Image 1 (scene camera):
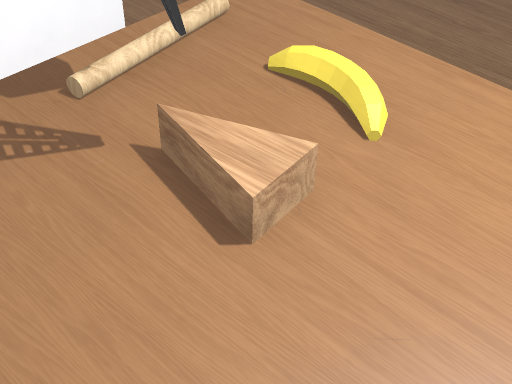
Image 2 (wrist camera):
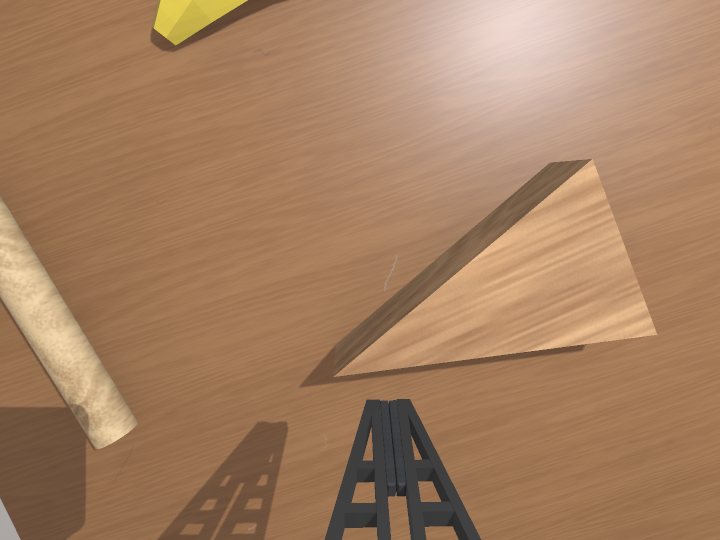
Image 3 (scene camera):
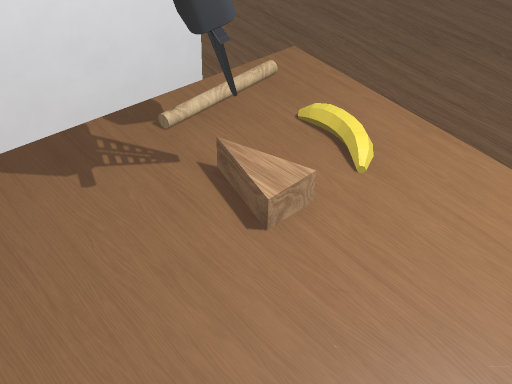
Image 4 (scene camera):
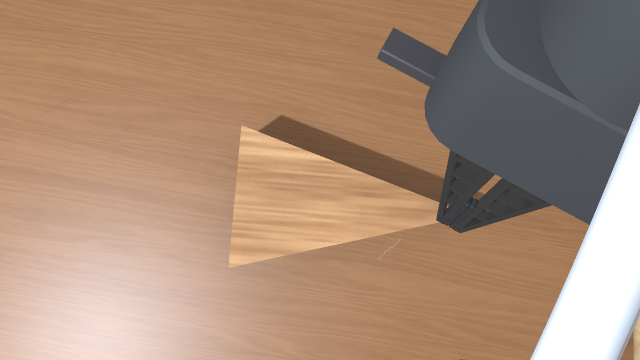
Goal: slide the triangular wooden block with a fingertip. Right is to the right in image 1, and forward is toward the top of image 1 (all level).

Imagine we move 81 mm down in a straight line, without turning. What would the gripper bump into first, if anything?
The triangular wooden block
